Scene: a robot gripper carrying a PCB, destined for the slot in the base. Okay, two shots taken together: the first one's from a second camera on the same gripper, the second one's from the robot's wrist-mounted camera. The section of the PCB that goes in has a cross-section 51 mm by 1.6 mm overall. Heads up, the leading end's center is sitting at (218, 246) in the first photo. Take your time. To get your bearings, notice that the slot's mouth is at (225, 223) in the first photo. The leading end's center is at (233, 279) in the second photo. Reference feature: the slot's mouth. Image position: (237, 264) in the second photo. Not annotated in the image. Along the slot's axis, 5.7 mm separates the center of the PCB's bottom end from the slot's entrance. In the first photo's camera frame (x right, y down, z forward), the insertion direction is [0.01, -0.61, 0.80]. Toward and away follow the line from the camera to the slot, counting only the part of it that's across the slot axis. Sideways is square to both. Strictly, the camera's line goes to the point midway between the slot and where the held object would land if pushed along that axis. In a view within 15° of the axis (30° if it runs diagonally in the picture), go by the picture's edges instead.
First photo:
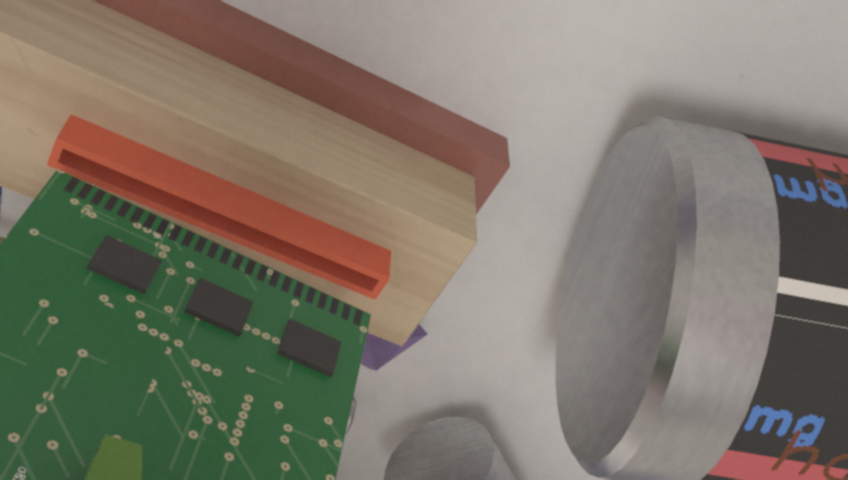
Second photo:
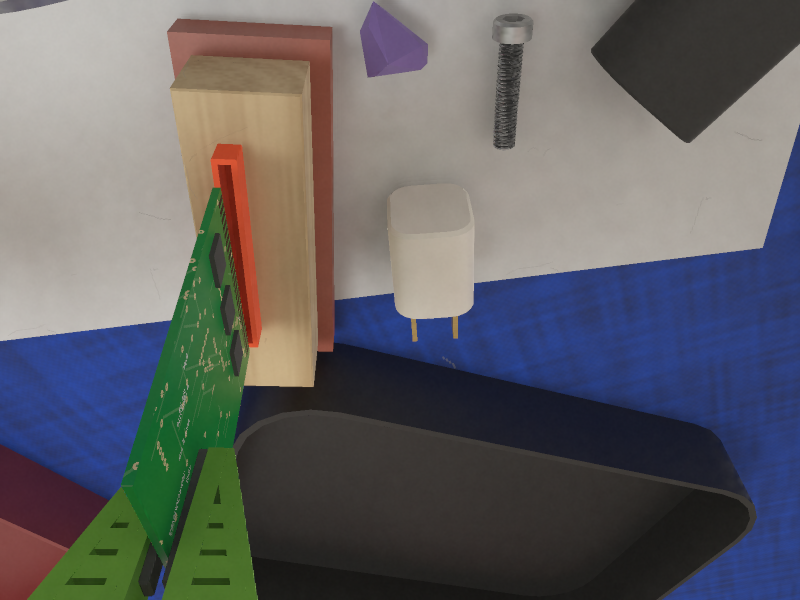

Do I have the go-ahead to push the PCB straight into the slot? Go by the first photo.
No. Tilt the PCB's rear end 5° right, pivoting on its leading end. Then push it straight in.
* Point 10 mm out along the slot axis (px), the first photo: (213, 264)
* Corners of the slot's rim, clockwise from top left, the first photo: (62, 148), (379, 280), (371, 291), (57, 162)
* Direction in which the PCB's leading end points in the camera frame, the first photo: [0.09, -0.57, 0.81]
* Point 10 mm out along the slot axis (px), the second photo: (229, 290)
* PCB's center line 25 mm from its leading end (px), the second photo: (214, 363)
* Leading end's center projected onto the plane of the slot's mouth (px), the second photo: (237, 264)
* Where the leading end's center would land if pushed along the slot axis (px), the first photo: (224, 224)
